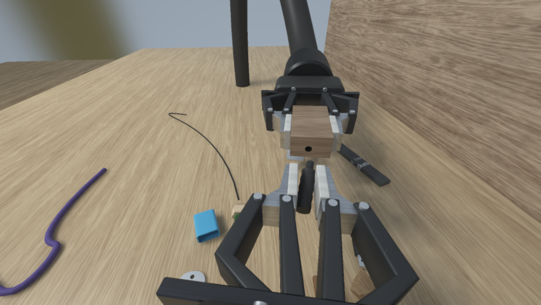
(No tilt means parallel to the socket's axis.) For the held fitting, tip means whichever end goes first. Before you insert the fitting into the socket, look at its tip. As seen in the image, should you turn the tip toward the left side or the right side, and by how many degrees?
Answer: The left side, 9.2 degrees

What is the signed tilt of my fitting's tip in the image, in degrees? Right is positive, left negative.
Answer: 9.2°

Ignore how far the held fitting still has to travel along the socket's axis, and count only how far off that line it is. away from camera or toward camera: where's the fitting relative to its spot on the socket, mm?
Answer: toward camera, 2.4 mm

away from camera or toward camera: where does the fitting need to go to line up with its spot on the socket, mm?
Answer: away from camera, 2.4 mm

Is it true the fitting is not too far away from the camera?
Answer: Yes

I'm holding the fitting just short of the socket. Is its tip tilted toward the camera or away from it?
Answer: Toward the camera.

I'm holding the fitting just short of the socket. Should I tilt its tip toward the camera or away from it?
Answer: Away from the camera.

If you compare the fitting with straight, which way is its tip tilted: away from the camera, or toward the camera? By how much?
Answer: Toward the camera, 11.2 degrees
